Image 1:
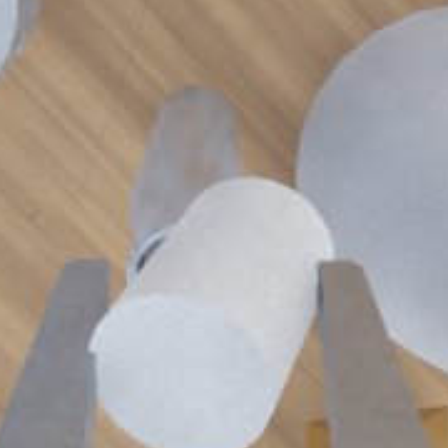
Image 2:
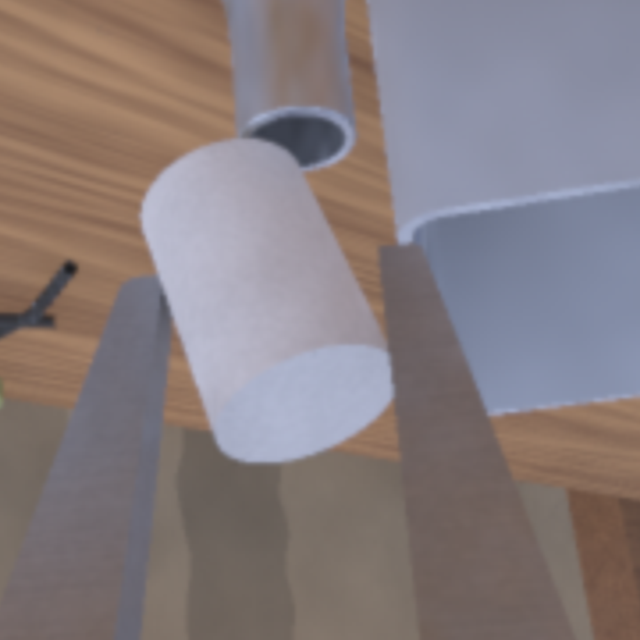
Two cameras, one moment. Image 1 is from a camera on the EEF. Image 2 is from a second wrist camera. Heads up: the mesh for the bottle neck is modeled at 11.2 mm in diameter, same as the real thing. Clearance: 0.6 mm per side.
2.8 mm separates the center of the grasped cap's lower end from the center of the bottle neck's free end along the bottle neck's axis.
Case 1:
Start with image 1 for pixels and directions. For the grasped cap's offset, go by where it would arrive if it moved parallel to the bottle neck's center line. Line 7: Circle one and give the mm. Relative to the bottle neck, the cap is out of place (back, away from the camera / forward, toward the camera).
Forward, toward the camera, 3.8 mm

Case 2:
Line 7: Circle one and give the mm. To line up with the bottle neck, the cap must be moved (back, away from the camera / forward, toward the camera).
Back, away from the camera, 3.8 mm

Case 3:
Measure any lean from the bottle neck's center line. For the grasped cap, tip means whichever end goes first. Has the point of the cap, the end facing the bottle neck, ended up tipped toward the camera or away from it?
Toward the camera

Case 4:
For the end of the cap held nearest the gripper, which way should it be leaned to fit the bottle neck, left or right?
right

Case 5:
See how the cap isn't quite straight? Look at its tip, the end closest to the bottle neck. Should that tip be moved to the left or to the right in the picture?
Left
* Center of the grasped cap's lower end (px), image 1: (256, 249)
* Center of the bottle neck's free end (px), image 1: (179, 276)
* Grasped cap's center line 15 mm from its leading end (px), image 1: (212, 323)
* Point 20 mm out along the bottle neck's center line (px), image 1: (171, 348)
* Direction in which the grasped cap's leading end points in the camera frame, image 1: [0.29, -0.44, 0.85]
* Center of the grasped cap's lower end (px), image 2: (222, 200)
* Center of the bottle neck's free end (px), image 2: (296, 142)
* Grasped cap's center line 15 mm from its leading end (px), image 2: (272, 320)
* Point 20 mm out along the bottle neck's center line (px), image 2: (314, 344)
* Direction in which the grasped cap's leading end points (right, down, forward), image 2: [-0.33, -0.72, 0.61]
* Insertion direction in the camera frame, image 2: [-0.07, -0.89, 0.45]
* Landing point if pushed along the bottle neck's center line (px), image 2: (221, 174)
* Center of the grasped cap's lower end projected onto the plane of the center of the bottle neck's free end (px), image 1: (255, 241)
